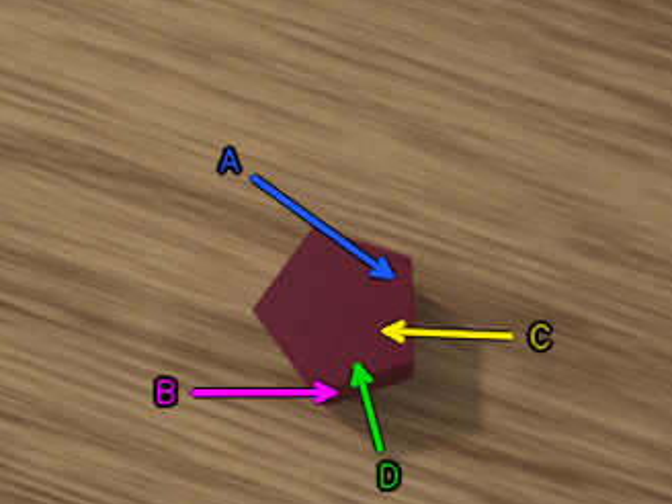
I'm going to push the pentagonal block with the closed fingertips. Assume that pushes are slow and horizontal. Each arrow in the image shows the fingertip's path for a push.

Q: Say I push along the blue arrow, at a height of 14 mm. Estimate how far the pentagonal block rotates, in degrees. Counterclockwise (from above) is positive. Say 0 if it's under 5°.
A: -50

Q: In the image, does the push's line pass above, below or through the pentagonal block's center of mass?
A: Above it

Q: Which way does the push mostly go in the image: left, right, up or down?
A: right
